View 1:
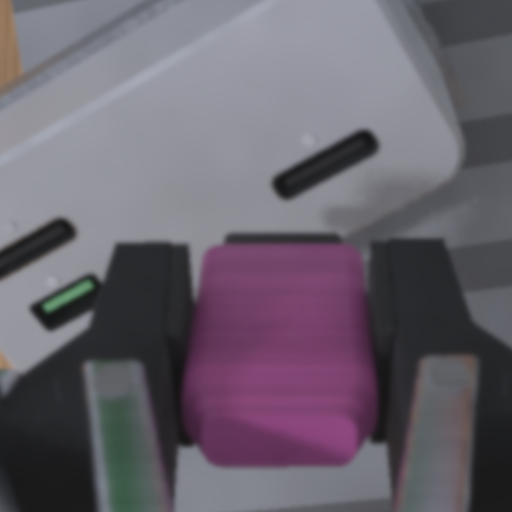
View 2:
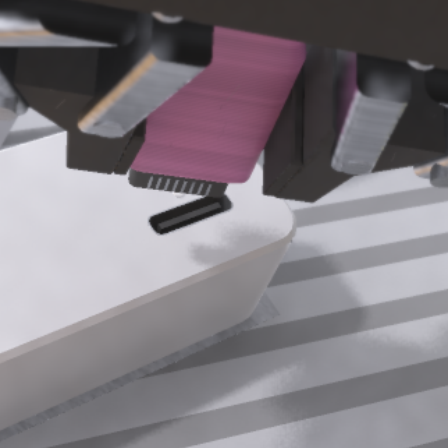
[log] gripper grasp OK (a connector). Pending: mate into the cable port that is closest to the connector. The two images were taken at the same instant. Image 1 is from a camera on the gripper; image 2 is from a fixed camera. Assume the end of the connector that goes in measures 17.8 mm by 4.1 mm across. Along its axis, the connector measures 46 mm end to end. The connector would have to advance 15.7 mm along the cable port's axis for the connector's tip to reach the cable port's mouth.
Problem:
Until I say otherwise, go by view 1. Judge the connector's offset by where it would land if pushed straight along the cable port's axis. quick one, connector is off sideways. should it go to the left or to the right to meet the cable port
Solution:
to the right

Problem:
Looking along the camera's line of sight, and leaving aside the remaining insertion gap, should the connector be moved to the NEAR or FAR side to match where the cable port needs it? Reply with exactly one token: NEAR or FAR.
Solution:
NEAR

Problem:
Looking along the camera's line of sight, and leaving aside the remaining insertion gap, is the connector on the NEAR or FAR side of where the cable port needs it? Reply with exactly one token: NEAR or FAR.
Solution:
FAR

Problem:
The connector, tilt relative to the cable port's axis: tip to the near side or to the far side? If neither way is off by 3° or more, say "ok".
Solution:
ok

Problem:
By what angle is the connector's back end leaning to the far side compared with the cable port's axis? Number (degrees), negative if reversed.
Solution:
1

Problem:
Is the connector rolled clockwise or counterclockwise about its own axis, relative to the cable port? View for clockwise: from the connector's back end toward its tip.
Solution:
Clockwise
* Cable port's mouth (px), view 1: x=324, y=165
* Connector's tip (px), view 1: x=282, y=243
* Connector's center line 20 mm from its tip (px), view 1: x=281, y=316
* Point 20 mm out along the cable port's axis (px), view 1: x=328, y=222
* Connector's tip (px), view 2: x=176, y=184
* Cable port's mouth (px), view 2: x=191, y=212
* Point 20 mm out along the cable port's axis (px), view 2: x=217, y=150
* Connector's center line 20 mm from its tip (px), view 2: x=203, y=115
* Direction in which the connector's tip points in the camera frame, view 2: [-0.32, 0.58, 0.75]
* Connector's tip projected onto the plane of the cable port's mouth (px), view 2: x=157, y=232
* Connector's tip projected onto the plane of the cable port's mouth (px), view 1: x=283, y=197
